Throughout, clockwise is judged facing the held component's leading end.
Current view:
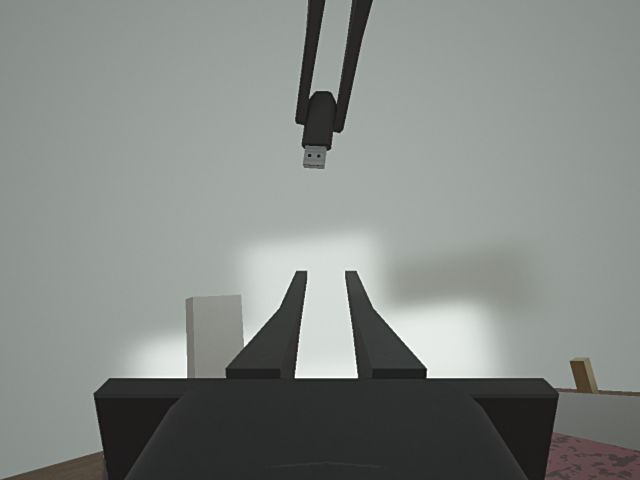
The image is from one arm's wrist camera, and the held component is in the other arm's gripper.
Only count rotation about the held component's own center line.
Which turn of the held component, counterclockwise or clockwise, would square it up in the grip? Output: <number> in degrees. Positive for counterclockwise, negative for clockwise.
-19.4
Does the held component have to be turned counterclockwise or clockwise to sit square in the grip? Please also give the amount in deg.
Clockwise, 19.4 deg
